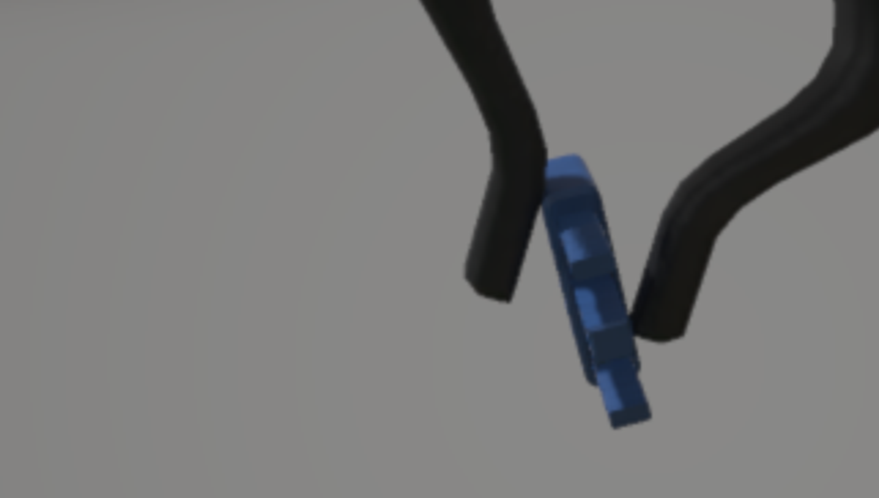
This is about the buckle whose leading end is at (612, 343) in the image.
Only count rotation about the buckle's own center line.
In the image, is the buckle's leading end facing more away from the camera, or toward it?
Toward

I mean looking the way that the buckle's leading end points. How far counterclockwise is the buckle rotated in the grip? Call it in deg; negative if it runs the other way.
-30
